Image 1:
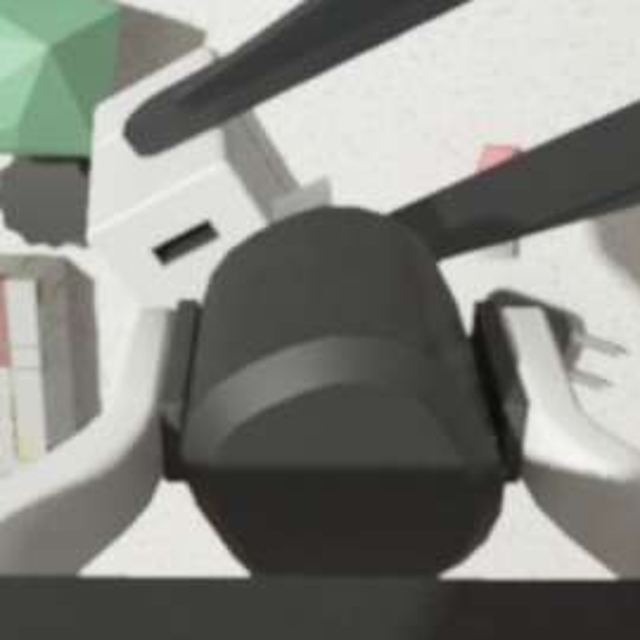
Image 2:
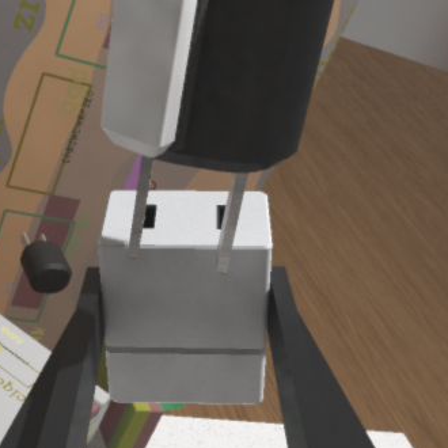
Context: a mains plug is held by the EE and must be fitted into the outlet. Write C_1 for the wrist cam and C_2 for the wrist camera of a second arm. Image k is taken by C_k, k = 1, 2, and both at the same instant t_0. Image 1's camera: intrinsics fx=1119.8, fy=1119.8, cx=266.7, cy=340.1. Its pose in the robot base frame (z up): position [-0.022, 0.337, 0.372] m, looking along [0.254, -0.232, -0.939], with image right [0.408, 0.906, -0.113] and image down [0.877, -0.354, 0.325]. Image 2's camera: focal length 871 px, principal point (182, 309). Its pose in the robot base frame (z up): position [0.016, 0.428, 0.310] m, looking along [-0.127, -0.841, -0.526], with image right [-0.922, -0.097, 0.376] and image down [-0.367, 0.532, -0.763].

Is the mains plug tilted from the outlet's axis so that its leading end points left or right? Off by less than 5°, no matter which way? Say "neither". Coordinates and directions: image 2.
Left
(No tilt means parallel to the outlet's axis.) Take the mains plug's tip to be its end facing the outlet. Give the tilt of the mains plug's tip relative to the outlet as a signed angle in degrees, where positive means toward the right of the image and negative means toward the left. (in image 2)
-9°
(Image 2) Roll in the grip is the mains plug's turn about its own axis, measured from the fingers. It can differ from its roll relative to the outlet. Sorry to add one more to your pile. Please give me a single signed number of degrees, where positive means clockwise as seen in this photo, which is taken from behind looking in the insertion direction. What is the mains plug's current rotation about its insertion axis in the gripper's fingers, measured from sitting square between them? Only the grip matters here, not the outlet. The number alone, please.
-28
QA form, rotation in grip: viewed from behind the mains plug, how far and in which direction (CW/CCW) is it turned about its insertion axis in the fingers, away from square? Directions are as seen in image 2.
28° CCW
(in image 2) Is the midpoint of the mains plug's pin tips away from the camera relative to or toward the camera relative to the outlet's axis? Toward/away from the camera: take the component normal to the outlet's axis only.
Toward
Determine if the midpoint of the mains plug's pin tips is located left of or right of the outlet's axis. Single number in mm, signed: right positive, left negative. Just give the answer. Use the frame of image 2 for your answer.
-1.3
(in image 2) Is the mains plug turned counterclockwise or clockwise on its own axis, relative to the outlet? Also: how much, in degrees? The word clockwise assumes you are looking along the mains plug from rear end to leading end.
Clockwise, 1°
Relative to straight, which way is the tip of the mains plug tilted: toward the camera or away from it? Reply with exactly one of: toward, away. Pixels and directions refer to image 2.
toward
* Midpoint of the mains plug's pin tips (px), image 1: (328, 238)
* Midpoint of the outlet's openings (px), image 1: (213, 282)
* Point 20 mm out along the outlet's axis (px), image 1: (224, 395)
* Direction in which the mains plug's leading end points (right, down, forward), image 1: [0.02, -0.52, 0.86]
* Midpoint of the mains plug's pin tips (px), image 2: (177, 256)
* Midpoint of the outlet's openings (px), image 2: (186, 216)
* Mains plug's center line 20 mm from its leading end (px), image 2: (201, 125)
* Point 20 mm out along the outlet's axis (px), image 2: (185, 95)
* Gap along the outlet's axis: 1.3 mm
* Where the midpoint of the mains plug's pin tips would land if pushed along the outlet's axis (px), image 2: (177, 264)
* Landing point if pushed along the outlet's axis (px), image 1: (326, 231)
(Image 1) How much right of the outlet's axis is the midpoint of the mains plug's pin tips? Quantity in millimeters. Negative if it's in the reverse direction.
13.7
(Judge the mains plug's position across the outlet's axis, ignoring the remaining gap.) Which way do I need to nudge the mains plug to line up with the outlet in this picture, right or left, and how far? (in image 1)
Left, 13.7 mm
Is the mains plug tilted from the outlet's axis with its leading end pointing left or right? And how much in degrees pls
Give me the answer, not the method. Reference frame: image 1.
Right, 5°
